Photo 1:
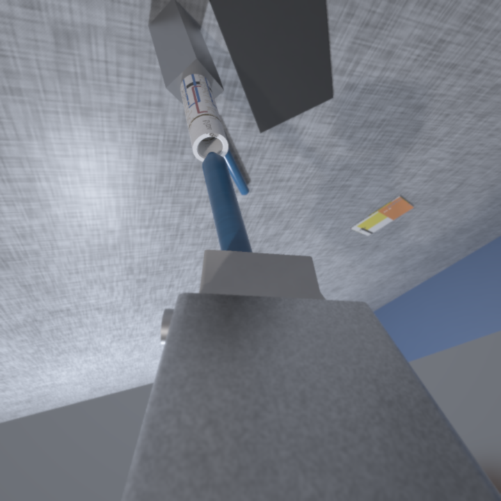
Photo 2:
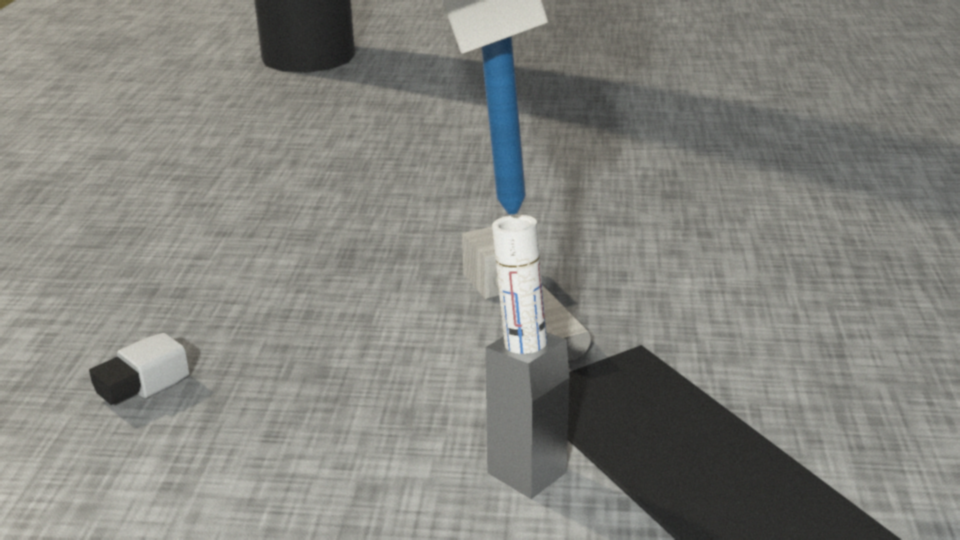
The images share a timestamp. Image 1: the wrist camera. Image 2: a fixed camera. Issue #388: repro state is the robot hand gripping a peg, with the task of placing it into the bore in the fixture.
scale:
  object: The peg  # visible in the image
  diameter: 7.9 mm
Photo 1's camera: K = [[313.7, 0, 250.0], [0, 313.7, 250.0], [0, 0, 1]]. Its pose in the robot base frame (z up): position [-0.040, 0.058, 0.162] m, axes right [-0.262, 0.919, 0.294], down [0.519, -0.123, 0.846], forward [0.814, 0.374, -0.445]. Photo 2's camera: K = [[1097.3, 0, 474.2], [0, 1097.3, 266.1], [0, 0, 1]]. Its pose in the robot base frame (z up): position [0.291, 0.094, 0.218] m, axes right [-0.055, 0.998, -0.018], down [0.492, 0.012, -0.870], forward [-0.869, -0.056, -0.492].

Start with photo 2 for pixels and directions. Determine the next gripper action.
It's lined up and straight, so push it straight in.
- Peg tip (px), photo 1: [211, 155]
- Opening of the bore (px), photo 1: [210, 148]
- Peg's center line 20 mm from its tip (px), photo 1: [223, 199]
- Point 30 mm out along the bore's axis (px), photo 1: [227, 216]
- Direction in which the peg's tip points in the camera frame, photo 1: [-0.23, -0.80, 0.55]
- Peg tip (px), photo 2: [512, 212]
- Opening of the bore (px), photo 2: [514, 223]
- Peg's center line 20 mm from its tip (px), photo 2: [505, 140]
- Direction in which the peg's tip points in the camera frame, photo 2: [0.10, 0.91, 0.41]
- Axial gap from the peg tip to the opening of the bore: 3.3 mm
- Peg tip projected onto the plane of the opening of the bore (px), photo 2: [513, 224]
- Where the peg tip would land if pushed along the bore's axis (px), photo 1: [210, 148]
